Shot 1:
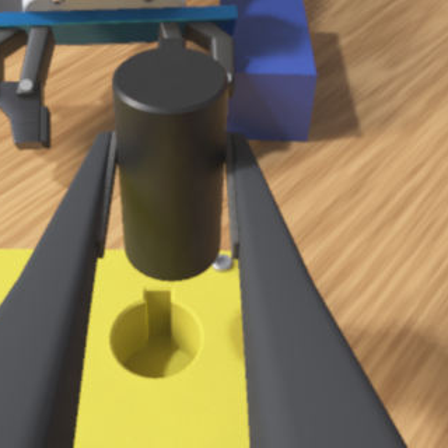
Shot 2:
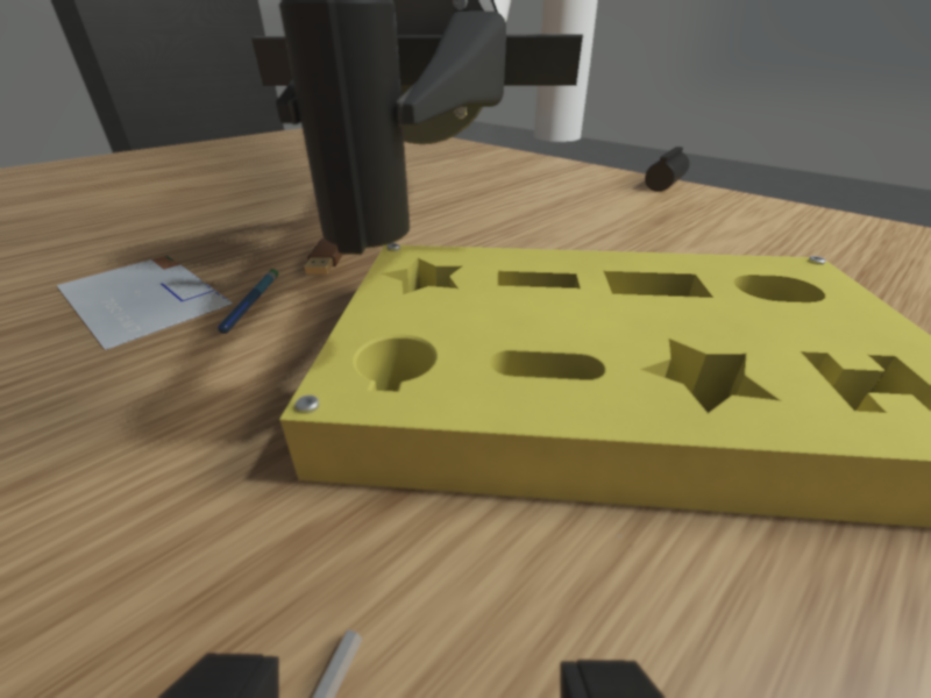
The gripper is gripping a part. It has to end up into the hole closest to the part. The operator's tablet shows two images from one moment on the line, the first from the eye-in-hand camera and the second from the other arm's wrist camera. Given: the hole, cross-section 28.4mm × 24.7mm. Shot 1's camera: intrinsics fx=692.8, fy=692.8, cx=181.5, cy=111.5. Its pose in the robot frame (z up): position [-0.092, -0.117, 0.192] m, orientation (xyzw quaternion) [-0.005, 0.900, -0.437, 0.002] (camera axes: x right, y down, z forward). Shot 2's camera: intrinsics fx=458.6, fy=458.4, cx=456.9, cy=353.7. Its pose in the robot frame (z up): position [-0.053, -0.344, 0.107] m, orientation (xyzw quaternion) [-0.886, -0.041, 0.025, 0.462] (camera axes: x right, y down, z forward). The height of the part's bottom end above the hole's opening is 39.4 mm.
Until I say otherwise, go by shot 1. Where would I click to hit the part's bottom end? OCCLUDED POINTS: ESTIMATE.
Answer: [172, 245]
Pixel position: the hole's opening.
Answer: [156, 335]
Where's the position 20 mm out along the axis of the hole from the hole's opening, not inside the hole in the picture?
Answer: [154, 290]
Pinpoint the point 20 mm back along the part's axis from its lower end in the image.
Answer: [171, 184]
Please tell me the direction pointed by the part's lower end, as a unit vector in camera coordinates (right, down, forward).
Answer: [0.00, 0.80, 0.60]
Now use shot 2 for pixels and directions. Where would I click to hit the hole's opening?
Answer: [395, 356]
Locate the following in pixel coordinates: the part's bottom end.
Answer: [367, 232]
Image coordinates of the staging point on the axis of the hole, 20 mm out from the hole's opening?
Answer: [389, 300]
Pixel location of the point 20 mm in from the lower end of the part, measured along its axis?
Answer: [356, 152]
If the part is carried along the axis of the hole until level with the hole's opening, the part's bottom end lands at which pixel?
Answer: [381, 353]
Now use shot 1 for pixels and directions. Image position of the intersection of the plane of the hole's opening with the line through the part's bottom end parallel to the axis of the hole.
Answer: [173, 340]
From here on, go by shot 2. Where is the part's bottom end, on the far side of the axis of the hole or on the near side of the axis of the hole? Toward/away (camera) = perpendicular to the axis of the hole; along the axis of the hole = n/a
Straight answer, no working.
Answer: far side
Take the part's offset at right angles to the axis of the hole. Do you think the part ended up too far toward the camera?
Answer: No
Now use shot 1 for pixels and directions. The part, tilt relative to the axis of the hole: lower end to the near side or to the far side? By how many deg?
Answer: 1° to the near side
